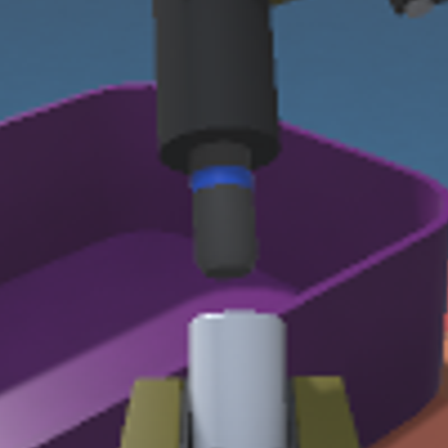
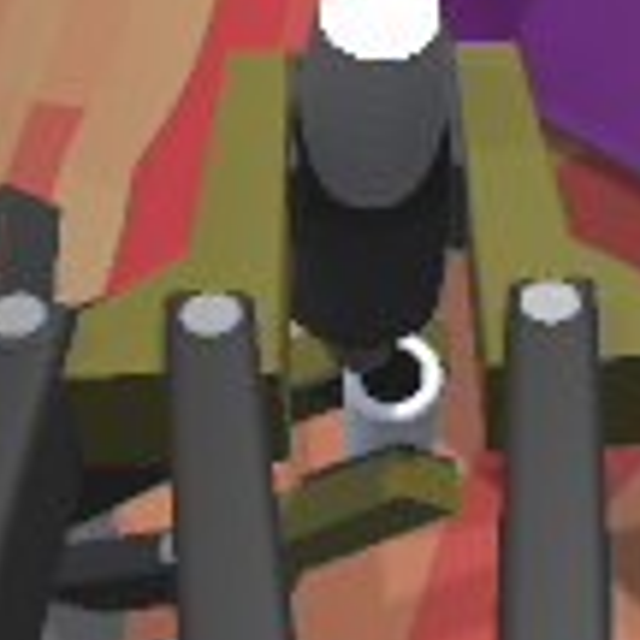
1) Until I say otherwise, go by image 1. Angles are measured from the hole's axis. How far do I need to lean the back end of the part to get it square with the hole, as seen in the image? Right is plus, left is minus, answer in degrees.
2.8°
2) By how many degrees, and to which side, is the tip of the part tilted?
2.8° to the right
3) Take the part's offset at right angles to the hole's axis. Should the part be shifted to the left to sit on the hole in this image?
No
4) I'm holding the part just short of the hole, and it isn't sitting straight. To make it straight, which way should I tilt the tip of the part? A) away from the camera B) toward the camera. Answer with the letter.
A
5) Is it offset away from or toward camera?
Toward
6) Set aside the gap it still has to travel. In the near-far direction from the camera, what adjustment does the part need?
Move it farther from the camera.
